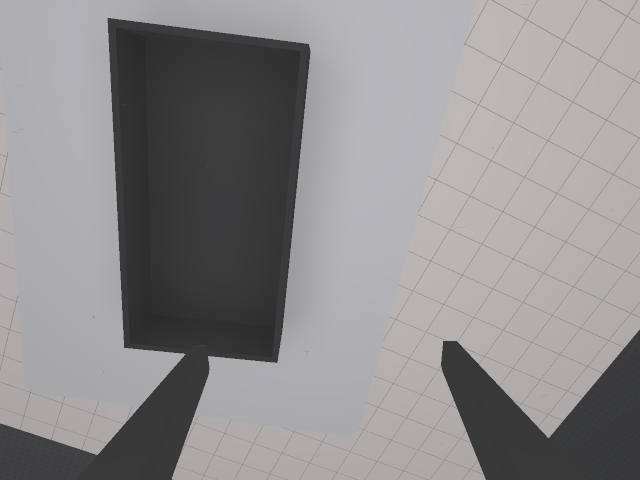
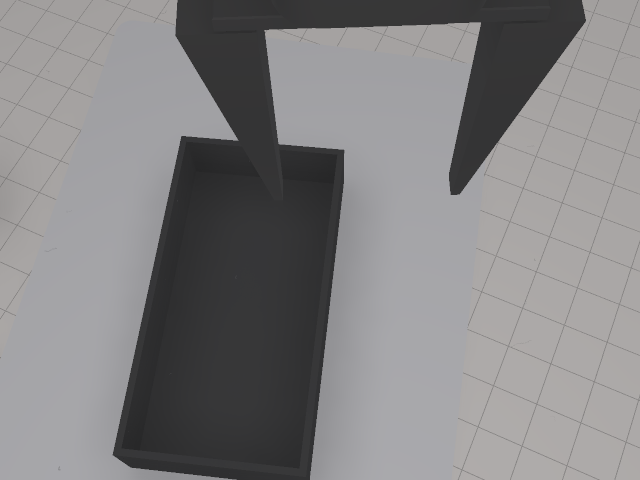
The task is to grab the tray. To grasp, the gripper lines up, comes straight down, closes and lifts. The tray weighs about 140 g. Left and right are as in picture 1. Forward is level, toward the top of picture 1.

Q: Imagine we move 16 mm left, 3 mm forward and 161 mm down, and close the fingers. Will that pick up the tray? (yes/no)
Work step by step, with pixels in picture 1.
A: Open fingertips: (244, 208) and (351, 206)
Their height above the table: 13 mm
Way in: clear.
The fingers overlap it by 28 mm from their tips.
Width at the pads: 5 mm
Once gripped, the pads press on it head-on.
Weight: about 140 g
Center of mass: (215, 203), 51 mm horizontally from the middle of where it's gripped
The pads can hold that.
Answer: yes

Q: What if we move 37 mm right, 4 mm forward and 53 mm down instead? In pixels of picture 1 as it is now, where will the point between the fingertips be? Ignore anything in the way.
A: (411, 273)

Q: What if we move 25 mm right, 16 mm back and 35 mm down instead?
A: (387, 336)

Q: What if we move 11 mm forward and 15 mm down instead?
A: (324, 300)

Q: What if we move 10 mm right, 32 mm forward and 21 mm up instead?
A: (369, 292)

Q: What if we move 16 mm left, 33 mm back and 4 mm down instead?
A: (279, 428)

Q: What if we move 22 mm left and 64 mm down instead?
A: (273, 270)
